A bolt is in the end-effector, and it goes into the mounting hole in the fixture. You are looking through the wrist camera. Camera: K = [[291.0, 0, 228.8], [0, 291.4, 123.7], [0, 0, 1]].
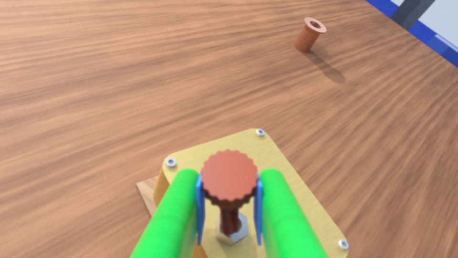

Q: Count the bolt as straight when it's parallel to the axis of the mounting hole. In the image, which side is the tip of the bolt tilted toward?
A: Right

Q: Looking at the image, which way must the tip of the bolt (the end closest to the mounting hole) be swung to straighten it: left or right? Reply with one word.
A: left

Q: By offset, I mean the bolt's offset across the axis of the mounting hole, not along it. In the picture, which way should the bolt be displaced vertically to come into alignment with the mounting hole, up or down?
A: Up

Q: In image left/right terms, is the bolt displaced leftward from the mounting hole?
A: Yes
